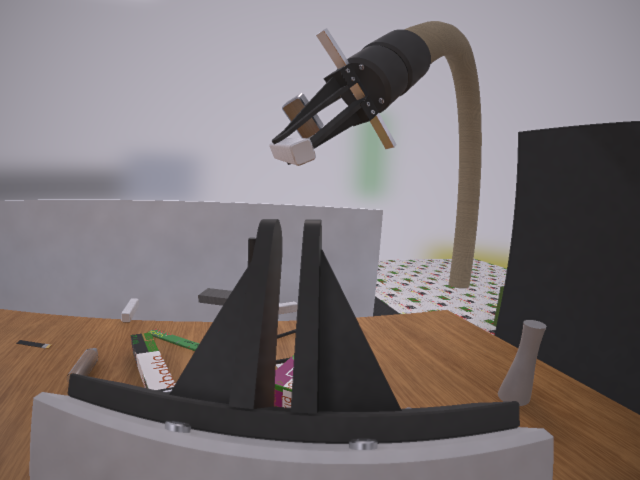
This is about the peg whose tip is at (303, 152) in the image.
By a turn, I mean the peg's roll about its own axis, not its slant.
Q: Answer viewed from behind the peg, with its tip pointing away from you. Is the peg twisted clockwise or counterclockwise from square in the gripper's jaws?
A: counterclockwise
